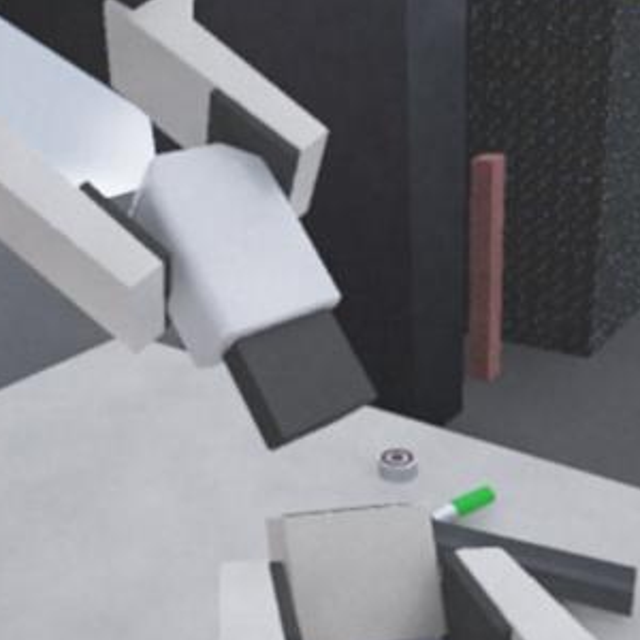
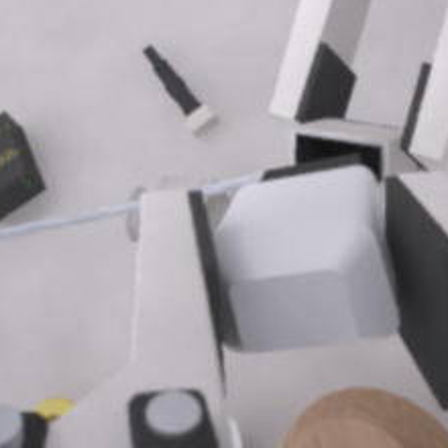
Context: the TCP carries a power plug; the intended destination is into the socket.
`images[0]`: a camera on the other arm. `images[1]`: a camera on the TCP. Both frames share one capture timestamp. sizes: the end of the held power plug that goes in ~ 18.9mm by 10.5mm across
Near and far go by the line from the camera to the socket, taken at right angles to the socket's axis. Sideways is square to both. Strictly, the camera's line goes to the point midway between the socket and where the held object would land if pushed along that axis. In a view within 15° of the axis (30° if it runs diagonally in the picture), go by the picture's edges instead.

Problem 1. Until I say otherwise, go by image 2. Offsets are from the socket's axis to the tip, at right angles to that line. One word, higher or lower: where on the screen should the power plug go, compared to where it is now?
higher

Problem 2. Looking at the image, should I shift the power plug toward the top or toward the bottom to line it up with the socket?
Shift it toward the top of the image.

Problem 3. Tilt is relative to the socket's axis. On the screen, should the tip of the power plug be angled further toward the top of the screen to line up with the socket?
No

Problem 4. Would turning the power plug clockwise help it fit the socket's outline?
Yes.

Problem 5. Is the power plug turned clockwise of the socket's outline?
No.

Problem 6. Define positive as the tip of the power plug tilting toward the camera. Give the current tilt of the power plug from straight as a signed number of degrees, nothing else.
-16

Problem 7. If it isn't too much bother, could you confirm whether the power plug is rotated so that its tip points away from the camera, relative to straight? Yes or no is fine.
Yes

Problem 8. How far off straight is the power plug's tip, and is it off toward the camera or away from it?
16°, away from the camera
